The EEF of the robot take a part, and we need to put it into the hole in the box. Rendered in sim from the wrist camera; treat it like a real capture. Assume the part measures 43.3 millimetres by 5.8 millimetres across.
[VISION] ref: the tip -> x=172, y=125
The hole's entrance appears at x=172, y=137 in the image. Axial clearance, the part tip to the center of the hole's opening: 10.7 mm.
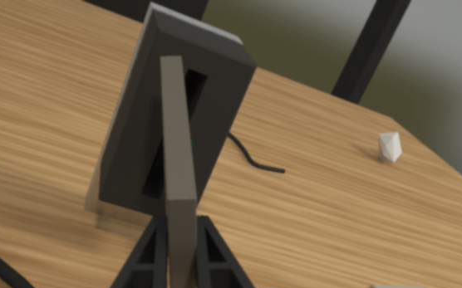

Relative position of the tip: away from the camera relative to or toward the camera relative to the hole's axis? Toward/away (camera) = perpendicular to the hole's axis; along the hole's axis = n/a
Toward

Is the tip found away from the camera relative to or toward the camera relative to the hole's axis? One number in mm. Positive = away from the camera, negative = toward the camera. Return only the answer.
-7.7

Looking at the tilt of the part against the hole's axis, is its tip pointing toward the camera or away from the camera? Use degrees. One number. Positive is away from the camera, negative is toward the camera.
-10

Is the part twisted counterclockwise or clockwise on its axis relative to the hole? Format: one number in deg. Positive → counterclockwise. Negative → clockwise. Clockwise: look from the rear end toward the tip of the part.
22

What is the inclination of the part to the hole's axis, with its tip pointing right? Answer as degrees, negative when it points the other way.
4

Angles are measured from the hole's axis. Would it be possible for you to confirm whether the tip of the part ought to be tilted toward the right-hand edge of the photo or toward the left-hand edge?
It ought to be tilted toward the left-hand edge.
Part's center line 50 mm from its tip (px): x=179, y=232
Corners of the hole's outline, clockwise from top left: x=188, y=68, x=208, y=75, x=159, y=200, x=140, y=194
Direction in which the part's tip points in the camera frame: [-0.07, -0.66, 0.75]
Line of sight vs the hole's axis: 20 degrees
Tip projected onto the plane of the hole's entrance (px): x=169, y=114
